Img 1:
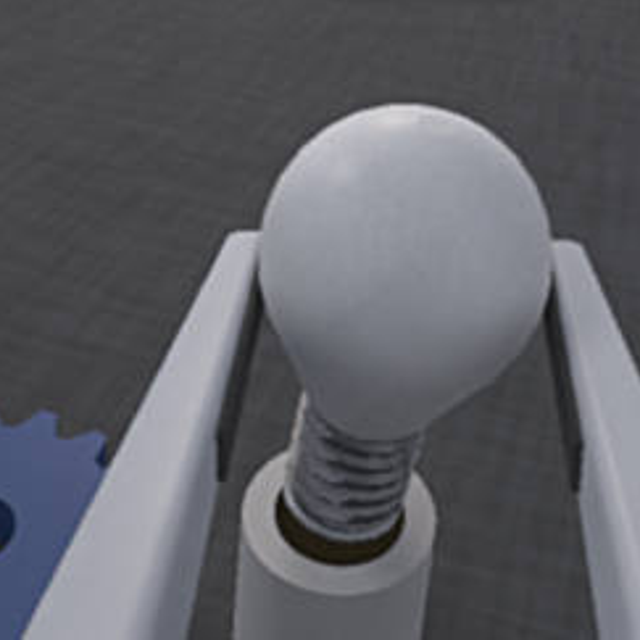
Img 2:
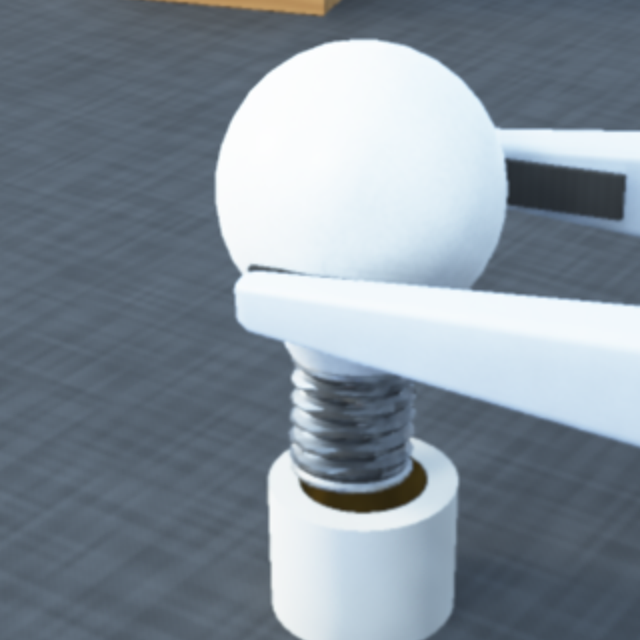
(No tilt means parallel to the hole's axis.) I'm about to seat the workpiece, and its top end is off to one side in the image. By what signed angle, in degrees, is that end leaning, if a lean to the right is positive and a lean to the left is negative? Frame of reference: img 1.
7°

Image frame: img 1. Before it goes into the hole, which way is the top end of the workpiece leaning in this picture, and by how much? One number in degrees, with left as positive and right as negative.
-7°

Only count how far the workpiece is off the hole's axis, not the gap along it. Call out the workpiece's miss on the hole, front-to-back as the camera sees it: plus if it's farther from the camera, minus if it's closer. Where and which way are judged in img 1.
+2 mm

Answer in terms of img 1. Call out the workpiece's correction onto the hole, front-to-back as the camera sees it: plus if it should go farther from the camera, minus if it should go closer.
-2 mm
